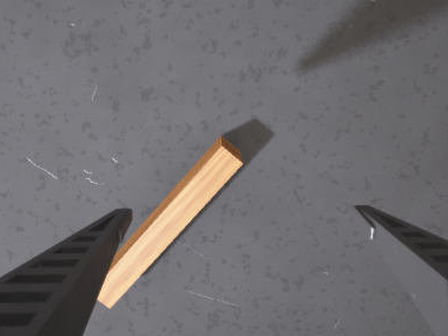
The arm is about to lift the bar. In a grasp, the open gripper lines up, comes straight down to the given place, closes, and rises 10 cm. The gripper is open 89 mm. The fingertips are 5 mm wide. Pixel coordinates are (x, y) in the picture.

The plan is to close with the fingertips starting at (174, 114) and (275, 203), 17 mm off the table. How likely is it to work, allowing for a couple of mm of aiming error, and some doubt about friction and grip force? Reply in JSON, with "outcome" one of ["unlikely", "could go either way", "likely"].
{"outcome": "likely"}
